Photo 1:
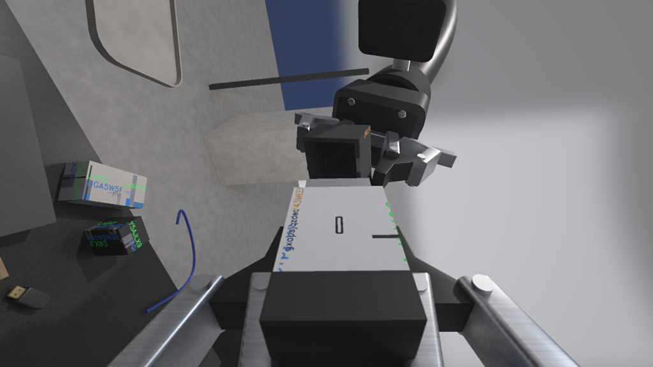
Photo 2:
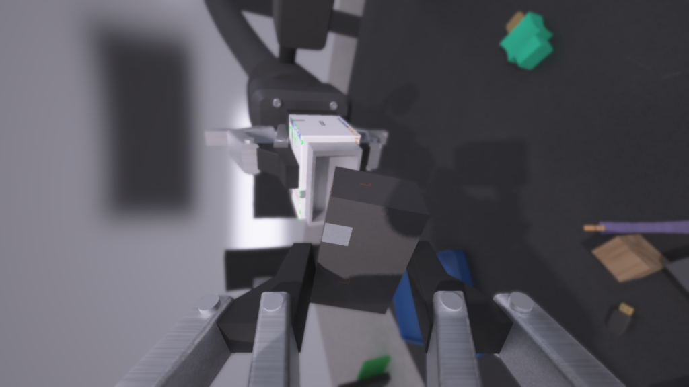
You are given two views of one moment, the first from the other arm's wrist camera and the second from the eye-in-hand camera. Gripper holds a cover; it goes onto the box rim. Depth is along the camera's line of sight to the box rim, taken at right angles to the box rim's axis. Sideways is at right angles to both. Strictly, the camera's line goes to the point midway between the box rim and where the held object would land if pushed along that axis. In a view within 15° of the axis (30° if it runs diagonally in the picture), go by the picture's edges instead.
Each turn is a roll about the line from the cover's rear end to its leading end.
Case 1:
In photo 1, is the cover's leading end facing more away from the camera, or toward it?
toward
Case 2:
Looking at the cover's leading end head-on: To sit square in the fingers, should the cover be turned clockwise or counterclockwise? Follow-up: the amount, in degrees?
14° clockwise
